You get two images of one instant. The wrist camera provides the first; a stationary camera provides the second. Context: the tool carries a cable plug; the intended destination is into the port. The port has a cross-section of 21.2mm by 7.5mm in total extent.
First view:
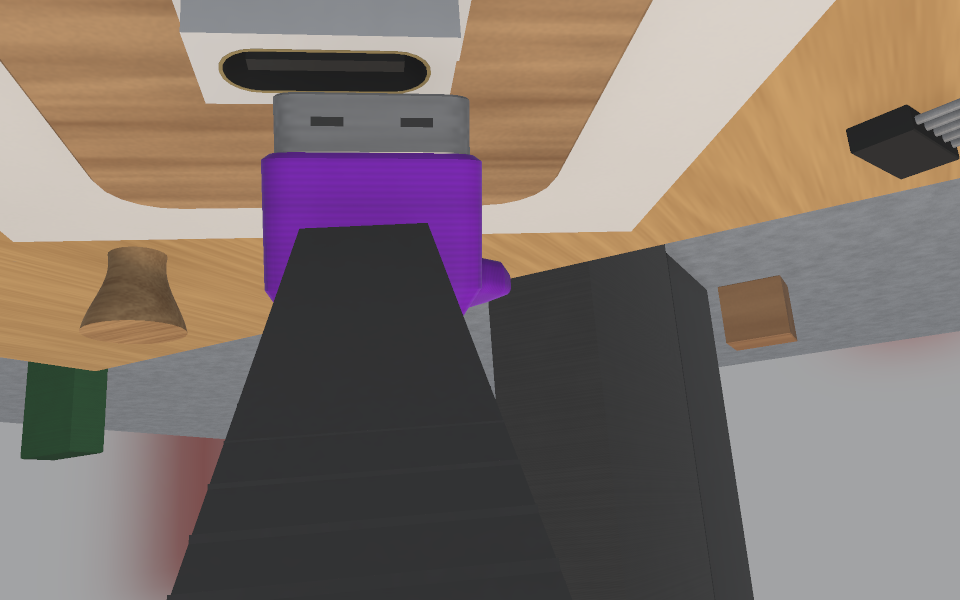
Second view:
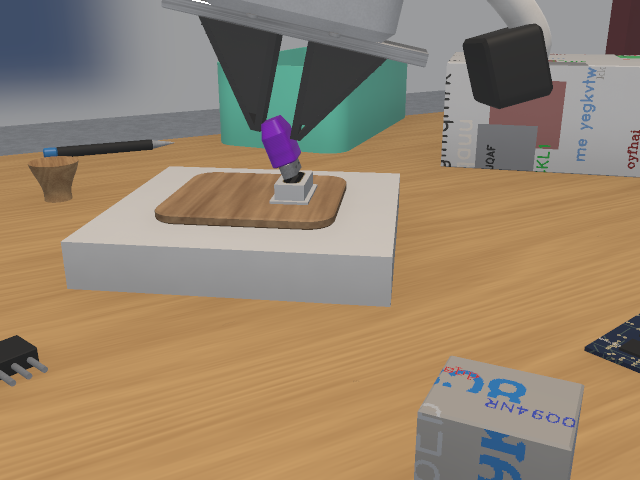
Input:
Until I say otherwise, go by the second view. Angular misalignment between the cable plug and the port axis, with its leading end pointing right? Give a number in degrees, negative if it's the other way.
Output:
21.0

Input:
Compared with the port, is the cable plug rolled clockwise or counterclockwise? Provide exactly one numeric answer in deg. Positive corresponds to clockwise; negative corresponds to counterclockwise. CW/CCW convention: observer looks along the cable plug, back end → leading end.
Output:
-2.3

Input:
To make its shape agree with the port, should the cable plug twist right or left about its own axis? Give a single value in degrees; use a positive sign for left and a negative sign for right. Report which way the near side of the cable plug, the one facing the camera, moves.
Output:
2.3

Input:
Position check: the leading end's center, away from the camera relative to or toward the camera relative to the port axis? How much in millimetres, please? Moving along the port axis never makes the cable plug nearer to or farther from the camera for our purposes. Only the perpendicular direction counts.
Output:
toward, 5 mm

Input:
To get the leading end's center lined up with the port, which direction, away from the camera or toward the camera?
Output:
away

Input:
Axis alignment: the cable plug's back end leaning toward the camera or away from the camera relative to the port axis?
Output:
away

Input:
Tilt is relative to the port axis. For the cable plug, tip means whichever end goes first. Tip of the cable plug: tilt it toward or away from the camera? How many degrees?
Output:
Away, 4.7°

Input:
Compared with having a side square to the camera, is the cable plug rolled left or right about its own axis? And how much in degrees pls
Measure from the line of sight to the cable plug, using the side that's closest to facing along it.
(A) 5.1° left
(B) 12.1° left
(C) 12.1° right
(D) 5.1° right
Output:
B
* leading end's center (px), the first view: (372, 97)
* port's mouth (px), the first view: (326, 72)
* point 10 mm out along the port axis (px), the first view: (328, 158)
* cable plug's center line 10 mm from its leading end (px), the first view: (373, 193)
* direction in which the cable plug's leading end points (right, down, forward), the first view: [0.00, -1.00, -0.10]
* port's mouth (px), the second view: (294, 177)
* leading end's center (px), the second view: (292, 173)
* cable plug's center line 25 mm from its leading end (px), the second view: (271, 121)
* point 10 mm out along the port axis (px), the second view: (293, 156)
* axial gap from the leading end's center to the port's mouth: 3 mm
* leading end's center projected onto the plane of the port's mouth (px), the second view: (293, 180)
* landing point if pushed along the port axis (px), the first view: (371, 71)

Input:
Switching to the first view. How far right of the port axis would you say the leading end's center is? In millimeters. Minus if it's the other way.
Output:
5

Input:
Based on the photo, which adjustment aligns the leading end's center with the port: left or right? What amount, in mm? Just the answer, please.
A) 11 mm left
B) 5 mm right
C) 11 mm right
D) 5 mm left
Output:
D
